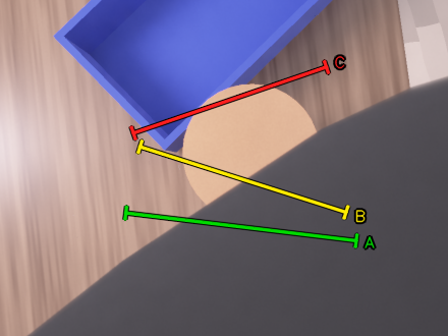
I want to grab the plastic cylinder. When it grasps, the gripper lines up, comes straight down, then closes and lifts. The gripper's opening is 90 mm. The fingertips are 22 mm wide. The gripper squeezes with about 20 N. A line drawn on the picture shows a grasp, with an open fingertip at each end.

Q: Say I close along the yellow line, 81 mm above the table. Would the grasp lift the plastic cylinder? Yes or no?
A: Yes
